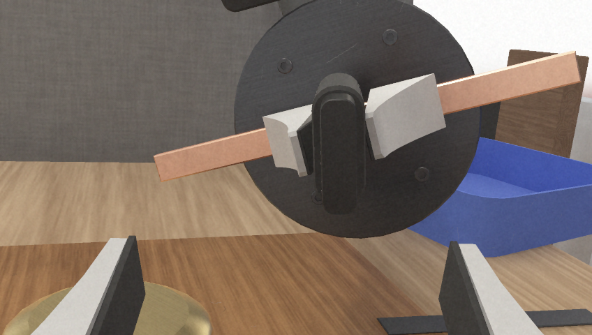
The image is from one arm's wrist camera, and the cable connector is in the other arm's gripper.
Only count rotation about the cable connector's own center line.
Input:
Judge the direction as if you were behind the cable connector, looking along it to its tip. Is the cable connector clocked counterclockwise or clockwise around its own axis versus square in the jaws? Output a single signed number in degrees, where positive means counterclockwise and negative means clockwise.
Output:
13.2

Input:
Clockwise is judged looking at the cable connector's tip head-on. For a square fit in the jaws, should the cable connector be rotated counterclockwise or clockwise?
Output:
Counterclockwise

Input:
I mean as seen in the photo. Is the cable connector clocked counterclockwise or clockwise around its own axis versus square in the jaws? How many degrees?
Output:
Clockwise, 13.2°
